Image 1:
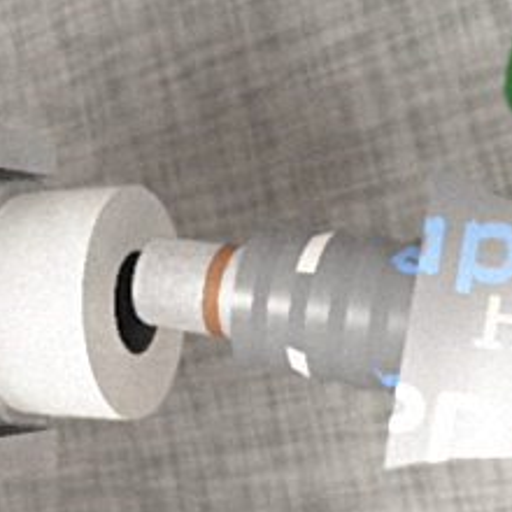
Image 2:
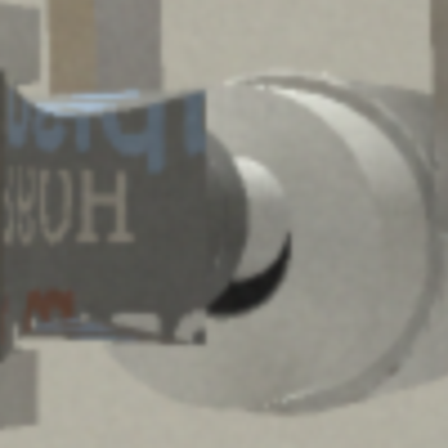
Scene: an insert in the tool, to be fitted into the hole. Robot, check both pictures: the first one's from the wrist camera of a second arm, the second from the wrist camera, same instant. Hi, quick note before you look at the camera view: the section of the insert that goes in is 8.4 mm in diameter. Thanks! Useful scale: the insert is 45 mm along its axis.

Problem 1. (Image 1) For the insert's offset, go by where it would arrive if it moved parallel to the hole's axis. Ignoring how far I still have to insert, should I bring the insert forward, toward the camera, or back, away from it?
I should bring it back.
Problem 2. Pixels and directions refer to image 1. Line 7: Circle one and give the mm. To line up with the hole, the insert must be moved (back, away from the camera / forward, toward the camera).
Back, away from the camera, 2 mm
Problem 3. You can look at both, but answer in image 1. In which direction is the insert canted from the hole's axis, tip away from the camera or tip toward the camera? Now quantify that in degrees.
away, 1°
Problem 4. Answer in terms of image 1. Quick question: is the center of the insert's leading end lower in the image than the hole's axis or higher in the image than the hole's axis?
higher
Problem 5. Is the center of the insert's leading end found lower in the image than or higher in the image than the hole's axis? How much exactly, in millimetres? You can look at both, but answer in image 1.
higher, 2 mm
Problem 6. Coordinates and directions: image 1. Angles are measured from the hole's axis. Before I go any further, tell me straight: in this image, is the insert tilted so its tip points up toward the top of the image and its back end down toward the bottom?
Yes
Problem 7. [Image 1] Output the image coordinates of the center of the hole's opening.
[137, 302]
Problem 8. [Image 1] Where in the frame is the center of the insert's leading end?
[152, 280]
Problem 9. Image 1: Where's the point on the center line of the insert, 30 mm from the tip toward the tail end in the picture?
[494, 330]
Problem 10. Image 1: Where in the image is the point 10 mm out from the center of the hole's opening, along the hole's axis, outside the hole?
[236, 302]
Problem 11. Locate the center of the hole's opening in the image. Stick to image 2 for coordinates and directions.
[220, 246]
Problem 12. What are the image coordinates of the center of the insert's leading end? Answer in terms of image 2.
[235, 218]
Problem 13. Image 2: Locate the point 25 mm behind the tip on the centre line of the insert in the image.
[31, 216]
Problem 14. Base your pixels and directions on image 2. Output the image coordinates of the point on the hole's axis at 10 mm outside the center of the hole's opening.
[166, 248]
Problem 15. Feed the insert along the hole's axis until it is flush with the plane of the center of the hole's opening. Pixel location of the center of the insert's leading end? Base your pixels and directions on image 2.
[248, 218]
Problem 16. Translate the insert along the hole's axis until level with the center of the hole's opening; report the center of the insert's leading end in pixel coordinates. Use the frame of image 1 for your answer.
[129, 280]
